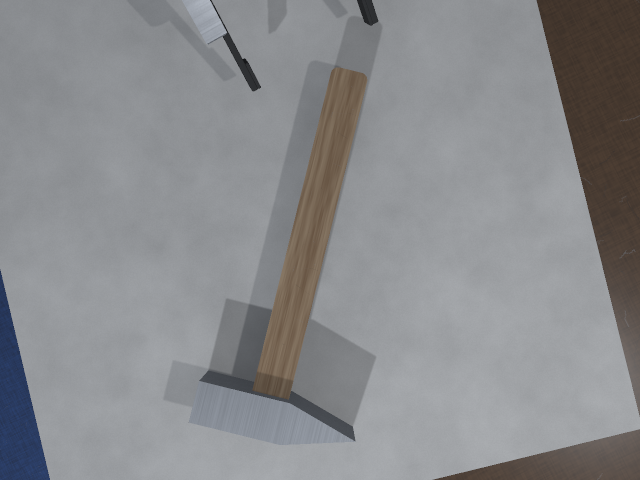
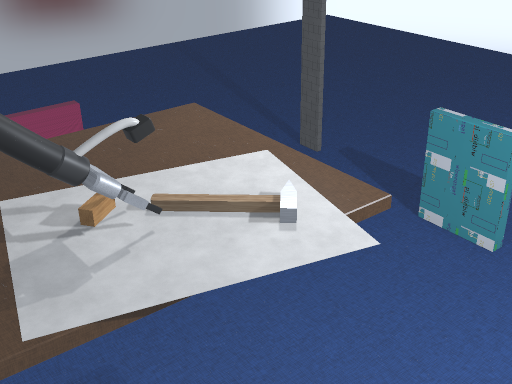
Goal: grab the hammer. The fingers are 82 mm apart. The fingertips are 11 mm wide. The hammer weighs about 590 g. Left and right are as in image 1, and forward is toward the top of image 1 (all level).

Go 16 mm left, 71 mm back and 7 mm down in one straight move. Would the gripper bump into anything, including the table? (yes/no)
yes
